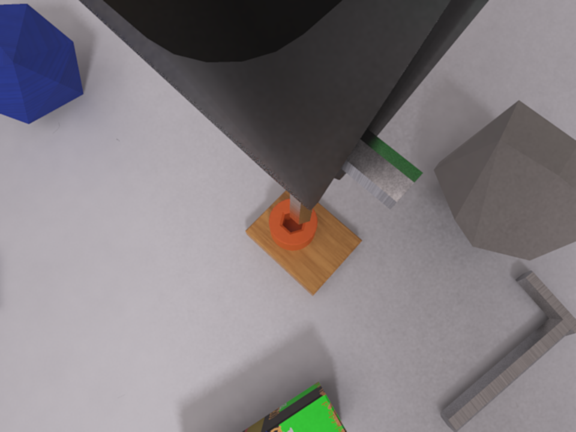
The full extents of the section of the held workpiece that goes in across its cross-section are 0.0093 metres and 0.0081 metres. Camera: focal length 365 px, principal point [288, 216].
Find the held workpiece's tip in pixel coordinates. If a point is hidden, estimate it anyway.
[301, 213]

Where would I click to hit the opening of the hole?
[293, 221]

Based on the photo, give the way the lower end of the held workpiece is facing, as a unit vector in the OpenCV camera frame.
[0.00, 0.28, 0.96]

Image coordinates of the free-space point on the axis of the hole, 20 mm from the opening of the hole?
[293, 206]

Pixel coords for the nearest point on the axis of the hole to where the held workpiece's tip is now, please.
[293, 209]

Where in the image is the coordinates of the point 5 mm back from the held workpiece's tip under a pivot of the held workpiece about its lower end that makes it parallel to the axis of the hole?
[301, 209]

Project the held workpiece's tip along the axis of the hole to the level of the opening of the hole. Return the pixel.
[299, 224]

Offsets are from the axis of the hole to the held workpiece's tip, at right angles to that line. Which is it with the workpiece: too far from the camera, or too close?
Too close to the camera, 1 mm.

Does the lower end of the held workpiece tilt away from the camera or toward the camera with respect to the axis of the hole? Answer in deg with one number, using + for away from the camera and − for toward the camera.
0.5

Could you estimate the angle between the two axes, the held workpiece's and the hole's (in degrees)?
0.5

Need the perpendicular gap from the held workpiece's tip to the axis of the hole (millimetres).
3
